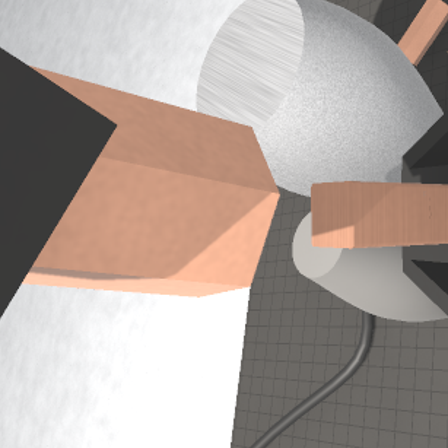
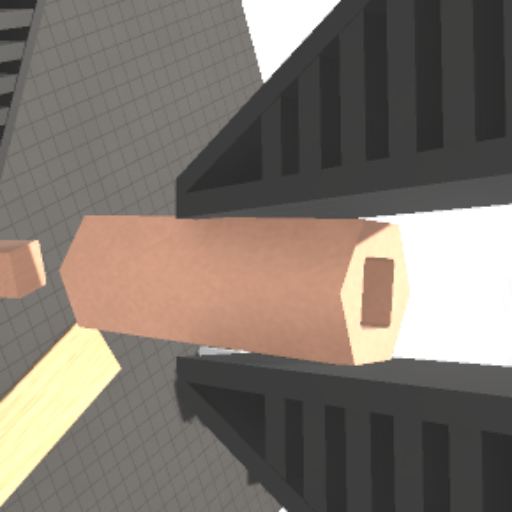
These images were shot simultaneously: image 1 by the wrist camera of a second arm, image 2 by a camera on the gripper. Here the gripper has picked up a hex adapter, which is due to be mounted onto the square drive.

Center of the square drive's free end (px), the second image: [28, 268]
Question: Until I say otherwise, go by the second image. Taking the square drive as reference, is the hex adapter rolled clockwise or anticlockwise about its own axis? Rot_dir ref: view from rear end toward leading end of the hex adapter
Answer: Clockwise
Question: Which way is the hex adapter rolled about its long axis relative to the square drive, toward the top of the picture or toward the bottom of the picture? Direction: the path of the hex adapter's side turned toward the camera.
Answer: Up
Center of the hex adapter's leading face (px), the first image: [227, 214]
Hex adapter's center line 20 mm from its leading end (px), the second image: [240, 282]
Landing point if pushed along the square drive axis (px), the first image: [330, 213]
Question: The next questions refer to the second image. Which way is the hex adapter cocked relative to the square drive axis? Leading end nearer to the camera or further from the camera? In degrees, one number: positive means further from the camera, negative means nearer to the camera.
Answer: 8
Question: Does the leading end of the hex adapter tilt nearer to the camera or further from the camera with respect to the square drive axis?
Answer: Further
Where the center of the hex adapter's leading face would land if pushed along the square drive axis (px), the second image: [28, 270]
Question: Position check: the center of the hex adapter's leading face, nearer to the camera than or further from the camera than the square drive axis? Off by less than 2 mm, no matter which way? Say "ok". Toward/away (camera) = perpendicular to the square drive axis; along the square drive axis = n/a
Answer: ok
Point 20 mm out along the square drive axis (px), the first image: [137, 216]
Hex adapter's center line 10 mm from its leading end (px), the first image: [117, 195]
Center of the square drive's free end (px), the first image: [331, 214]
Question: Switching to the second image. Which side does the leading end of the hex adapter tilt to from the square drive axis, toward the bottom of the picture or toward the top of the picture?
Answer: Up
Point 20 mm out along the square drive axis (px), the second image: [160, 270]
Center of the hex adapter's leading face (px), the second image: [101, 271]
